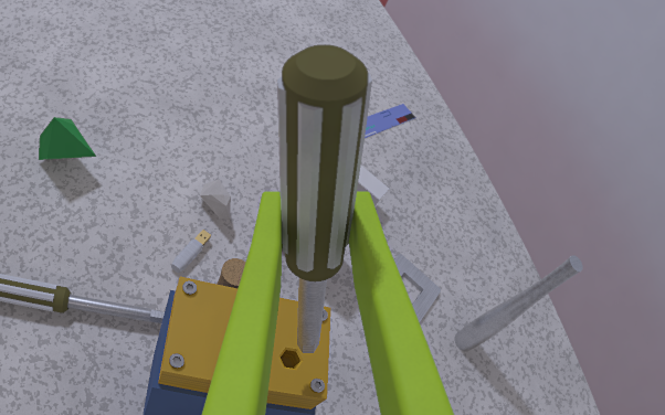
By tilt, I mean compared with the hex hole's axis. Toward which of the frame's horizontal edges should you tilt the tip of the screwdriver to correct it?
Toward the top edge

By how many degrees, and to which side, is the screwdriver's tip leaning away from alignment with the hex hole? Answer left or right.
18 degrees, right

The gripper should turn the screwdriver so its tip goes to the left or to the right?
So the tip goes to the left.

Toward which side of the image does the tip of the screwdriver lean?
Right
